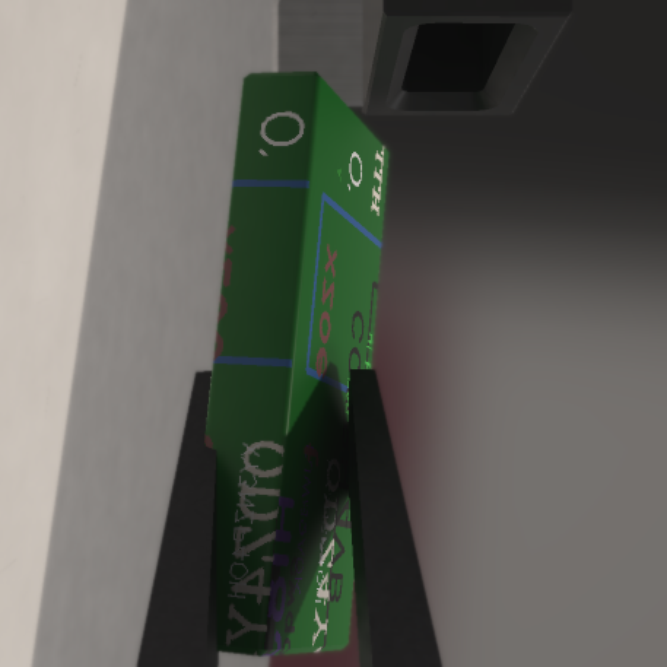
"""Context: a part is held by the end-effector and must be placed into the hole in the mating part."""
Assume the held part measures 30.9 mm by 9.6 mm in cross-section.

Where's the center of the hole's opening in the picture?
(455, 71)

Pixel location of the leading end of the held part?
(321, 112)

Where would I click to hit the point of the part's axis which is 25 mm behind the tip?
(302, 310)

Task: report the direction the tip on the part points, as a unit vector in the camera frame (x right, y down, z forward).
[0.09, -0.97, 0.22]

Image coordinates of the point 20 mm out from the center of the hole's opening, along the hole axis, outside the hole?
(458, 236)

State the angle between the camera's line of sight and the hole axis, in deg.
73.5

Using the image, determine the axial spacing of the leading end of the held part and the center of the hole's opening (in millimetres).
3.0

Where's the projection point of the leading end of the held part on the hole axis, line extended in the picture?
(455, 95)

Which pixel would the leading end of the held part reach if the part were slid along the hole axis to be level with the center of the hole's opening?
(321, 89)

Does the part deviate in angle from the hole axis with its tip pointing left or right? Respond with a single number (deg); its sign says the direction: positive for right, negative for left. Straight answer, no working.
5.0

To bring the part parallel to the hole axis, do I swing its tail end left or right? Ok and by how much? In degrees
5.0 deg right

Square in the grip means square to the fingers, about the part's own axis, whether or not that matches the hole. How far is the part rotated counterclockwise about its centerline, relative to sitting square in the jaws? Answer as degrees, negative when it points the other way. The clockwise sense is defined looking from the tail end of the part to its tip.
19.1

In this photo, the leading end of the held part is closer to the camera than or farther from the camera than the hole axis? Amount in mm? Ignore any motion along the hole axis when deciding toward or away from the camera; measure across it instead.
6.8 mm farther

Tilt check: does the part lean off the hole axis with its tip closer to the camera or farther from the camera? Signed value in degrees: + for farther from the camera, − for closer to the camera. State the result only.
2.8

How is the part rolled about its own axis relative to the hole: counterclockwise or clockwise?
counterclockwise
